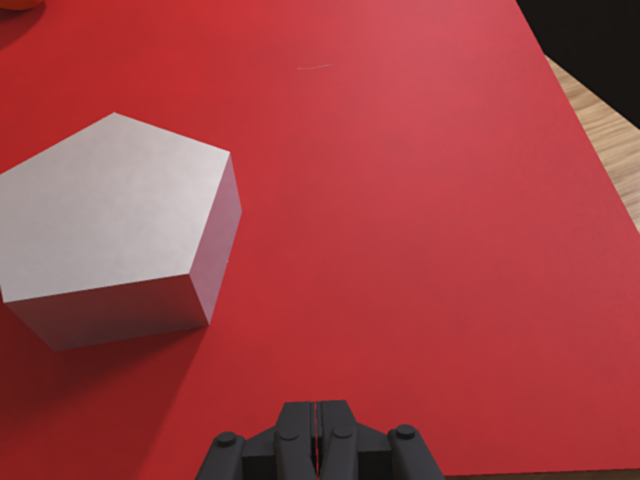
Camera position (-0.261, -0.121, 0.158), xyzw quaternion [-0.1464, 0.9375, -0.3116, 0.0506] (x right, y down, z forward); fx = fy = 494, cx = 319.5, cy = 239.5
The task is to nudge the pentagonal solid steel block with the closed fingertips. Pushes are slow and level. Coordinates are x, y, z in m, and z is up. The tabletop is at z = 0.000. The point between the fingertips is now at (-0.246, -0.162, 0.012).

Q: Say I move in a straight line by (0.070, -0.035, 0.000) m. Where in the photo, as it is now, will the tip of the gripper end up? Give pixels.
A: (158, 266)

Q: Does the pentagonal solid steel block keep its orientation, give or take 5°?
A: Yes.
